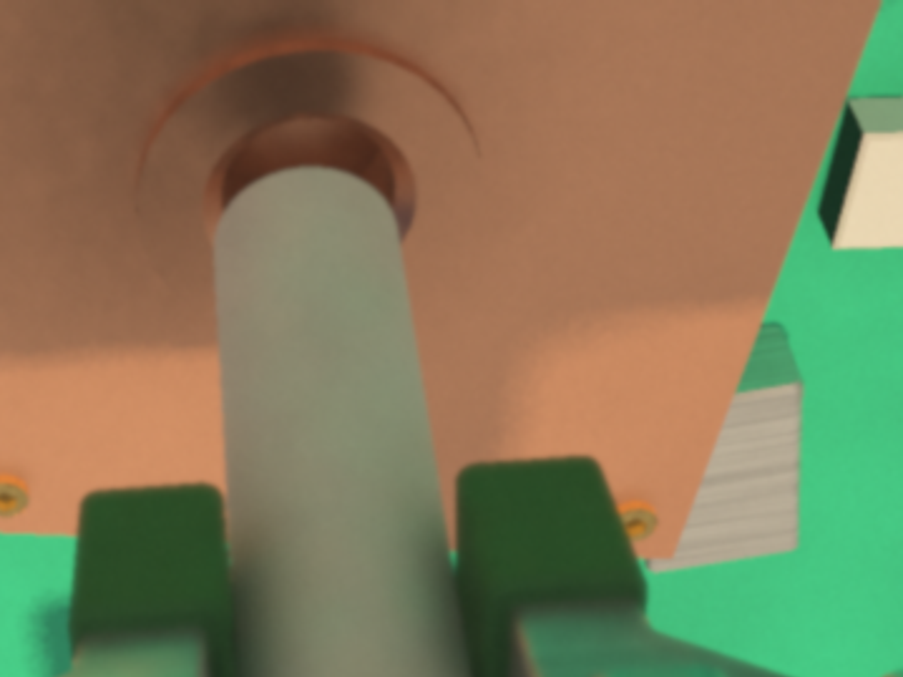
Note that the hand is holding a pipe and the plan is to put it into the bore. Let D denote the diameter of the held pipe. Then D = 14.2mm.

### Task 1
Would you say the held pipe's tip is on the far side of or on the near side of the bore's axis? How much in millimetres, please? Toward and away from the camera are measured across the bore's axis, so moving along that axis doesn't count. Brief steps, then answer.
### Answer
Tip at (305, 246), bore at (309, 206)
Gap along the axis ≈ 11.0 mm
Pushed straight in, it lands at (296, 164)
Its miss has a component of 42.6 px to the near side
Scale that way ≈ 10.3 px/mm
Offset = 42.6 / 10.3 = 4.1 mm
So: 4.1 mm to the near side
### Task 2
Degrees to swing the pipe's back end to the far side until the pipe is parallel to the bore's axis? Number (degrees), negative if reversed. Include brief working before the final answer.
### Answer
Tip at (305, 246)
30 mm back along its center line: (335, 517)
If it were straight, that would be at (335, 518)
The difference has a component of 0.7 px to the near side
At about 10.8 px/mm, that's 0.7 / 10.8 = 0.1 mm
Its back end leans asin(0.1 / 30) = 0° that way
So: 0
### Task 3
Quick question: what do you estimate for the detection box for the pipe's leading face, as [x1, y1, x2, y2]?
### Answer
[213, 167, 397, 319]
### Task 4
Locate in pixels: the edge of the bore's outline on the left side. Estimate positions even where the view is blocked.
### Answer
(222, 217)
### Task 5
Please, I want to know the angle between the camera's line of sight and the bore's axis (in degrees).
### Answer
35
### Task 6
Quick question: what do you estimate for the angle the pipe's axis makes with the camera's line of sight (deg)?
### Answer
36
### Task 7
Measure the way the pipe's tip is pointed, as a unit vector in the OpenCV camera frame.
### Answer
[-0.02, -0.73, 0.69]
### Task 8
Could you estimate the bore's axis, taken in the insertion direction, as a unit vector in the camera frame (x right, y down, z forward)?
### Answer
[-0.02, -0.73, 0.68]
